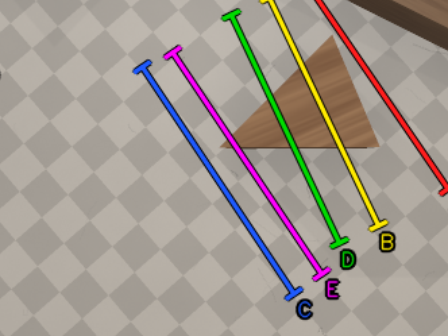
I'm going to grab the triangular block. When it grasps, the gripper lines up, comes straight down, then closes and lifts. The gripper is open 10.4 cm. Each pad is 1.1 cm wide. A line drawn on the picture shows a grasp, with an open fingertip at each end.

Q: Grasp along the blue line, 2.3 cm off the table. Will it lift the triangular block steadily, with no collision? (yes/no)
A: no
